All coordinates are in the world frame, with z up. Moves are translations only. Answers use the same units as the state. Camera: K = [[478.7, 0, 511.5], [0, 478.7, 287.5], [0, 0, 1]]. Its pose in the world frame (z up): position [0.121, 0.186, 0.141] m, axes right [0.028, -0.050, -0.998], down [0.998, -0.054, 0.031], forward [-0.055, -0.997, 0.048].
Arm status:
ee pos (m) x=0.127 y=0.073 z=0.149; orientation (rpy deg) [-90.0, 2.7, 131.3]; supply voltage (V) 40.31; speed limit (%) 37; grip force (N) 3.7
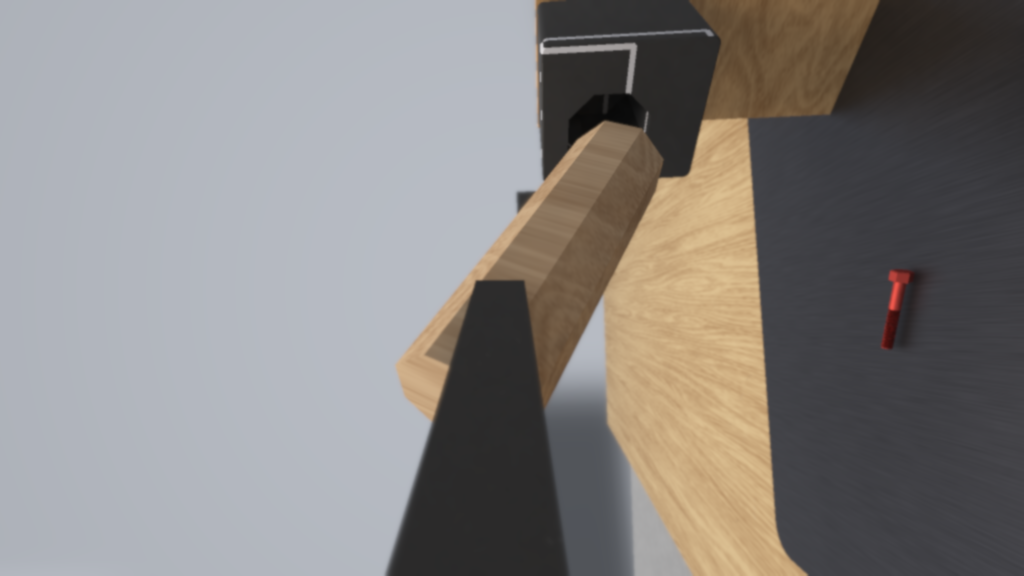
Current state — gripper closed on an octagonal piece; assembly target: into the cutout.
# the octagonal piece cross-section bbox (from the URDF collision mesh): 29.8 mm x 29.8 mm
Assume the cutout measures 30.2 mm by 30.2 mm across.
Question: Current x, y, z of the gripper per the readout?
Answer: x=0.127 y=0.073 z=0.149
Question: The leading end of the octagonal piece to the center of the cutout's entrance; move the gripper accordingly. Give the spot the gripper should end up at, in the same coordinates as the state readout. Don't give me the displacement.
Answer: x=0.110 y=0.058 z=0.149
